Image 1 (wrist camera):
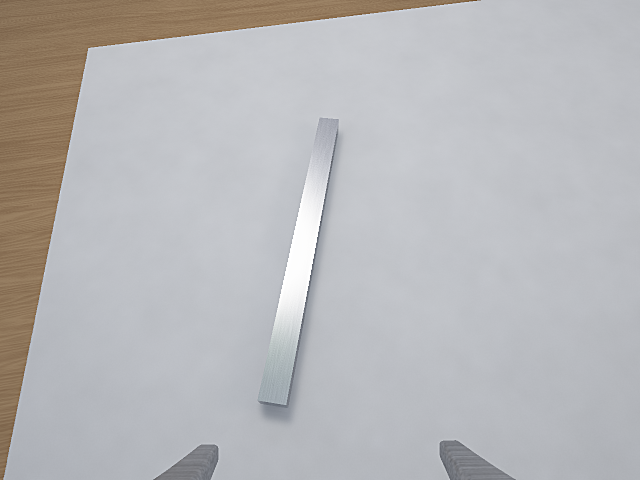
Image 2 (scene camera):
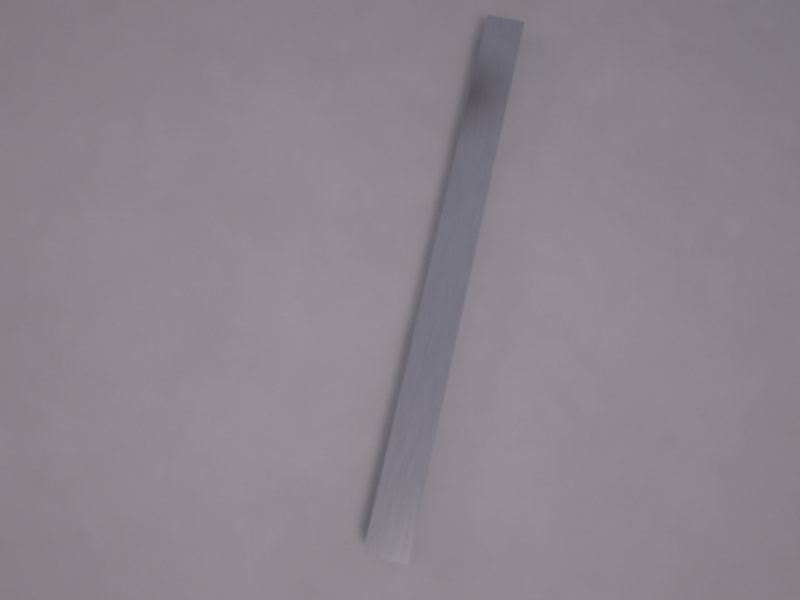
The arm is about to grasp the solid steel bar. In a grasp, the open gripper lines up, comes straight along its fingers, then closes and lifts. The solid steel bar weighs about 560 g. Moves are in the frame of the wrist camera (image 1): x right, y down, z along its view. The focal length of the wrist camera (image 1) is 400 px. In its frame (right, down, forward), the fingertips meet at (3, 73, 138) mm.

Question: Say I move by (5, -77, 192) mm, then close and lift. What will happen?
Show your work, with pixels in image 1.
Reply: Open fingertips: (283, 235) and (375, 233)
Their height above the table: 11 mm
Way in: clear.
The fingers overlap it by 6 mm from their tips.
Width at the pads: 19 mm
Once gripped, the pads press on it about 5° from head-on.
Weight: about 560 g
Center of mass: (306, 236)
The pads can hold that.
Answer: It's held firmly, and lifts cleanly.

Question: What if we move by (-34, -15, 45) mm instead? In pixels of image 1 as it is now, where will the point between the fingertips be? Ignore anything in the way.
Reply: (251, 366)

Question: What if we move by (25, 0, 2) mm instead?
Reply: (399, 448)

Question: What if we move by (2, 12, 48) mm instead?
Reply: (331, 423)

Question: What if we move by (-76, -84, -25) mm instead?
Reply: (59, 200)

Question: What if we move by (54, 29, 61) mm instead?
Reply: (434, 443)

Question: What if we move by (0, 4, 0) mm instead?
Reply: (328, 462)
